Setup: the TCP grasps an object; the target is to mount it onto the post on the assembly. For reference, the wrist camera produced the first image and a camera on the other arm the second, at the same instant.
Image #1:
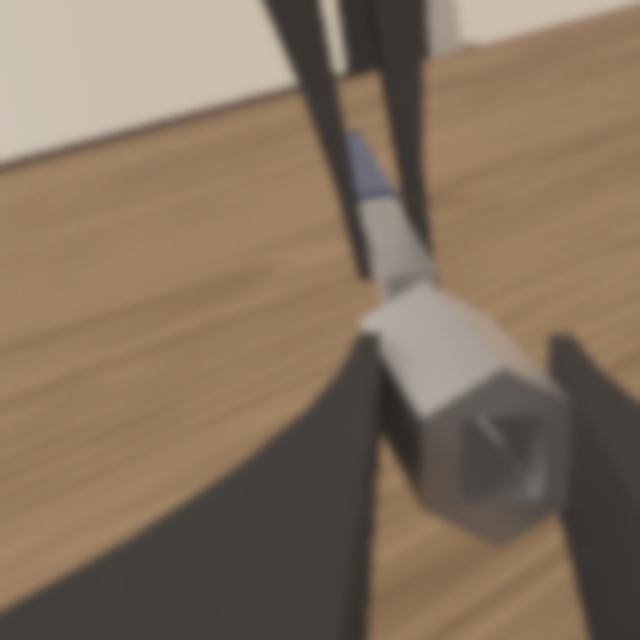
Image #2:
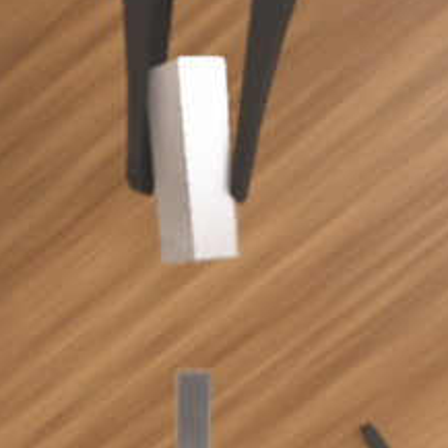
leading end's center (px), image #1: x=422, y=352
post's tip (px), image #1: x=414, y=300
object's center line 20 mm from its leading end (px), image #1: x=470, y=417
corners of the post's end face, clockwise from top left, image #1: x=386, y=282, x=433, y=272, x=442, y=318, x=395, y=328
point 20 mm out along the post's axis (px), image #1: x=435, y=346
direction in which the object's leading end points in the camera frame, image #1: [-0.21, -0.11, 0.97]
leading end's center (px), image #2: x=201, y=261
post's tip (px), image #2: x=193, y=369
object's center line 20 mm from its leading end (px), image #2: x=192, y=138
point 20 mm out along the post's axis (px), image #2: x=194, y=256
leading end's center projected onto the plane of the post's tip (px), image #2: x=200, y=369
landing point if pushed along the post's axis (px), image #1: x=404, y=308

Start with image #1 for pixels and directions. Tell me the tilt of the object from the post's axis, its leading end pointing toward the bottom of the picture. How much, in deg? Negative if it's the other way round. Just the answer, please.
-1

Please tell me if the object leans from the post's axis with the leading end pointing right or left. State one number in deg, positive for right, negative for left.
-6

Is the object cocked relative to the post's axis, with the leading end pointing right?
no

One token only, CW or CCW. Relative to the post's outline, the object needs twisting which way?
CCW

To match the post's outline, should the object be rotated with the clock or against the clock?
against

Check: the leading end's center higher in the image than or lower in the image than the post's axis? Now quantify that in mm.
0.9 mm lower

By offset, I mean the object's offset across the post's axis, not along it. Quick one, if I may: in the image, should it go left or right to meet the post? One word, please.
right

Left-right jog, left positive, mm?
-1.2 mm

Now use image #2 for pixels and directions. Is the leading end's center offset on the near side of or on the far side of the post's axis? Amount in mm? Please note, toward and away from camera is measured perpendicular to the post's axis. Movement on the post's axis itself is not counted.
0.7 mm to the far side

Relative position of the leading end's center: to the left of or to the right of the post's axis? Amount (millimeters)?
1.3 mm right

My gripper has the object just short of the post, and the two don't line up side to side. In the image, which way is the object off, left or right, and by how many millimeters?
Right, 1.3 mm
